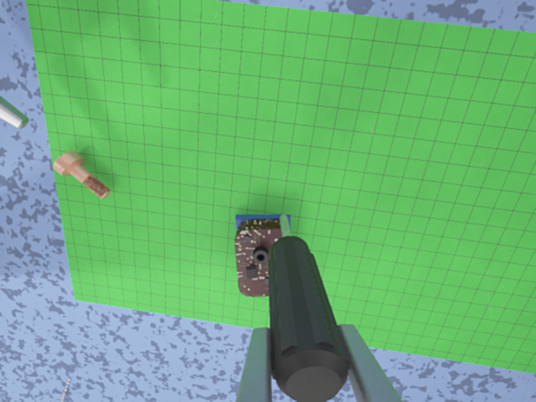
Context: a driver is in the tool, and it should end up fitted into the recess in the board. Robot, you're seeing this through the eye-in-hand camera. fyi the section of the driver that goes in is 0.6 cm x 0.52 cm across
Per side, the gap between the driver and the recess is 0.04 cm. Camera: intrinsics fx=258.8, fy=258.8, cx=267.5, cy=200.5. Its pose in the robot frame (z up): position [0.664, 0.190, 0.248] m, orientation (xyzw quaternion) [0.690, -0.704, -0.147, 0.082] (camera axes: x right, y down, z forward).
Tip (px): [283, 217]
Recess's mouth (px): [260, 257]
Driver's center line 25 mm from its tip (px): [286, 233]
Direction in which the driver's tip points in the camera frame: [-0.02, -0.35, 0.94]
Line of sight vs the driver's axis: 25°
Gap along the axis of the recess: 5.2 mm
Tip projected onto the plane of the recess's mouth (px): [282, 215]
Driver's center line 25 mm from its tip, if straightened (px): [286, 231]
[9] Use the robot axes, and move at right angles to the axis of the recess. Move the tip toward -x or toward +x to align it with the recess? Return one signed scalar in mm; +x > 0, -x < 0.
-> -36.7
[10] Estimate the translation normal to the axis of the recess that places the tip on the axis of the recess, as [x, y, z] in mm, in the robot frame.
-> [-36.7, 18.7, 1.9]
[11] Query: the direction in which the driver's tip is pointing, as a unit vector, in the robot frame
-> [0.04, 0.10, -0.99]
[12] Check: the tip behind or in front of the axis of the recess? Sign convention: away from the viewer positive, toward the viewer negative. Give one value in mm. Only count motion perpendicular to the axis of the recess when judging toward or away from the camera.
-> -36.2
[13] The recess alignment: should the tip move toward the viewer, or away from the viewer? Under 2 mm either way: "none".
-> Away
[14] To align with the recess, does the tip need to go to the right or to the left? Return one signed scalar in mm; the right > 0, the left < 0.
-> -19.8
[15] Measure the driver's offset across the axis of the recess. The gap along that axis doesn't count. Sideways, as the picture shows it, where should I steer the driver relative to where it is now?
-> Further left
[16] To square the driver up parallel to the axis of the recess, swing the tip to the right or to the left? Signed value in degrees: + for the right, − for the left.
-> 0
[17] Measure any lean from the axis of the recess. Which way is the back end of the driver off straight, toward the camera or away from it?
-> Away from the camera, by 2°.
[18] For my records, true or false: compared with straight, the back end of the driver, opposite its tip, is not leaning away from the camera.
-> False
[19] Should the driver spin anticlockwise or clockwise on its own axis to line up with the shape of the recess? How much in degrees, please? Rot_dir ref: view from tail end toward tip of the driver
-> Hard to tell from this view: probably between 29° clockwise and 8° anticlockwise. A closer look or another angle would help.
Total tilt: 2°
